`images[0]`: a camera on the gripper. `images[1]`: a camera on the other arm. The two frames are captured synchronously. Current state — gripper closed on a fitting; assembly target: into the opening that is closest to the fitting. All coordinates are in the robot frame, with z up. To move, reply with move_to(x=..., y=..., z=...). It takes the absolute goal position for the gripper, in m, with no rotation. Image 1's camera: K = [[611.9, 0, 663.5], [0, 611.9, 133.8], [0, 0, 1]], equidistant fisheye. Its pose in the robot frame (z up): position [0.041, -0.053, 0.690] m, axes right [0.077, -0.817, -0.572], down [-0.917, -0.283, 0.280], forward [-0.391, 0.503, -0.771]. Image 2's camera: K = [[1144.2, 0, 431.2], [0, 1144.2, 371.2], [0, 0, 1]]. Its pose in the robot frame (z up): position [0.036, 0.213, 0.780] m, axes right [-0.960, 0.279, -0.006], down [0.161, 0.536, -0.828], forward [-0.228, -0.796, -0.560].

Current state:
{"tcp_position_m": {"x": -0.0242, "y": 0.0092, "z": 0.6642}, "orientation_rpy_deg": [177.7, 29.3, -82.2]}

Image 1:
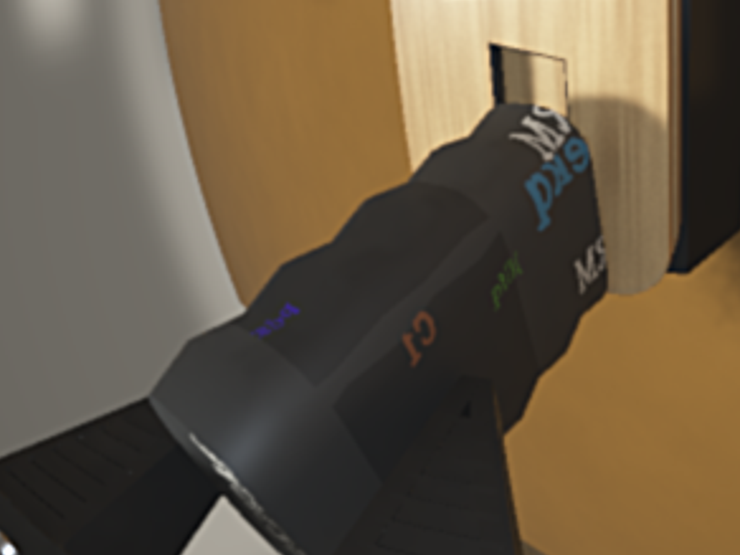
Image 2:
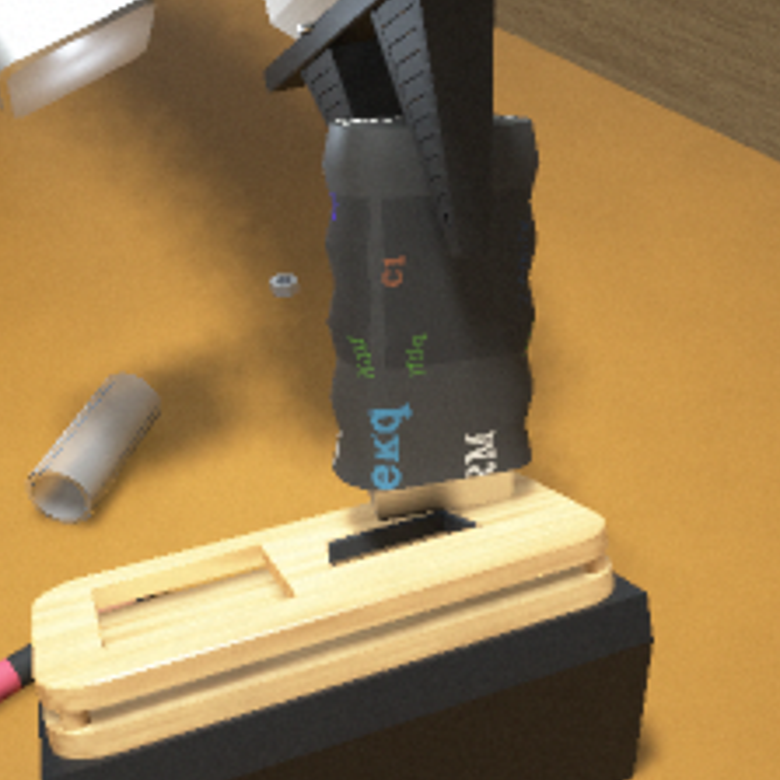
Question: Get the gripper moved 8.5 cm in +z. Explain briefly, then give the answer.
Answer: Now at {"x": -0.0242, "y": 0.0092, "z": 0.6642}
Move by {"x": 0.0000, "y": 0.0000, "z": 0.0850}
x: -0.0242 + 0.0000 = -0.0242
y: 0.0092 + 0.0000 = 0.0092
z: 0.6642 + 0.0850 = 0.7492
Answer: move_to(x=-0.0242, y=0.0092, z=0.7492)

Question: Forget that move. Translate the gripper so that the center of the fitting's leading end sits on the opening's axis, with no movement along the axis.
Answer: move_to(x=-0.0129, y=0.0175, z=0.6674)
